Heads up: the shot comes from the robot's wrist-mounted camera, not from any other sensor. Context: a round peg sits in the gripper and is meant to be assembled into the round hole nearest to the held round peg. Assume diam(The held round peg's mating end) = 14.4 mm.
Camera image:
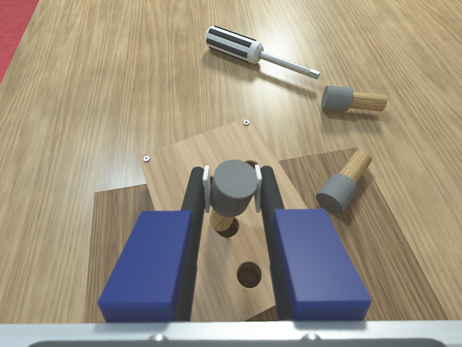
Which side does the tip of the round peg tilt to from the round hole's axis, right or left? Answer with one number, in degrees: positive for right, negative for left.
-12

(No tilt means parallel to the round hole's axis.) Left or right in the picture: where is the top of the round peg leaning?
Right

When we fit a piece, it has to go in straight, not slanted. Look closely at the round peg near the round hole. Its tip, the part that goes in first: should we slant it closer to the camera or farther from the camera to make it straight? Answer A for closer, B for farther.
B

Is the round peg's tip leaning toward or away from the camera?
It's leaning toward the camera.

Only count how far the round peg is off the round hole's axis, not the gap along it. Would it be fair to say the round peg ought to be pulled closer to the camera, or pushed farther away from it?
pulled

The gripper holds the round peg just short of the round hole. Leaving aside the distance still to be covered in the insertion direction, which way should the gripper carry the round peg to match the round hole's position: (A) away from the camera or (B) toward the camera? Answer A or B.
B

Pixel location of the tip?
(220, 220)

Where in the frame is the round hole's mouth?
(227, 226)

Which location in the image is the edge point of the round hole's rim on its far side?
(226, 215)

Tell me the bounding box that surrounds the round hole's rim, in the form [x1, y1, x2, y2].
[216, 215, 238, 237]

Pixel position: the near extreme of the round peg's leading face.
(221, 231)

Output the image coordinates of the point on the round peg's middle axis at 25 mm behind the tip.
(226, 203)

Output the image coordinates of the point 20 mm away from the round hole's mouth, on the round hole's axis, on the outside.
(226, 215)

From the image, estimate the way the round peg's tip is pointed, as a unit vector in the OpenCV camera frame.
[-0.17, 0.53, 0.83]

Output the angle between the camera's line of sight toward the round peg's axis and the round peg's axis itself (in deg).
23

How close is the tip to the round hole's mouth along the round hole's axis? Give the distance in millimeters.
2.5 mm

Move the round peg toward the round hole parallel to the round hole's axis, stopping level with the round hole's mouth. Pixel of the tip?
(220, 221)

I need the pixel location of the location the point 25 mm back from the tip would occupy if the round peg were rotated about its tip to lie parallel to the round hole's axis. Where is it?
(218, 205)
